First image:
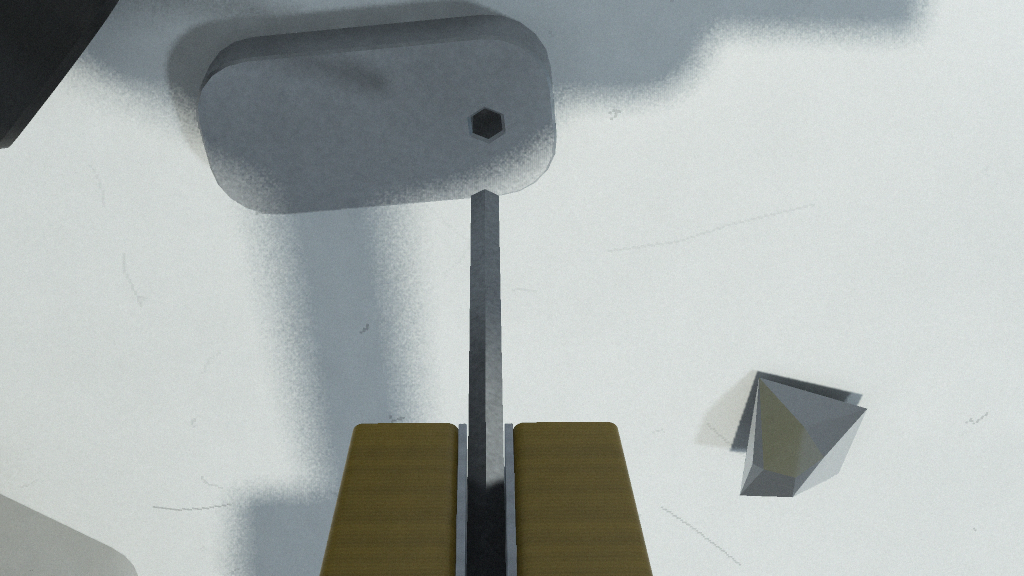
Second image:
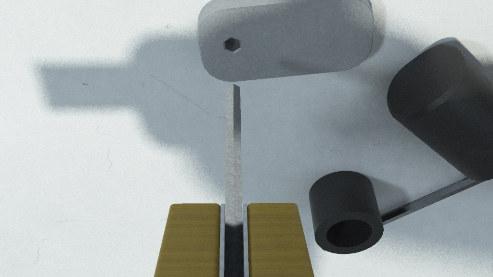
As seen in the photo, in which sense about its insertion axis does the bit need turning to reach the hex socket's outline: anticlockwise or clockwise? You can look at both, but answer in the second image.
anticlockwise
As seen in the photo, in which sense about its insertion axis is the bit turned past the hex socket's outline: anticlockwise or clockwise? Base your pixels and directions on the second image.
clockwise
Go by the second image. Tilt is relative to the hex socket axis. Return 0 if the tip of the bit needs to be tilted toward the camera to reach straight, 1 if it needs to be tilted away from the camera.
0
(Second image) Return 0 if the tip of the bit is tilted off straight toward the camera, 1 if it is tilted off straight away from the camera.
1
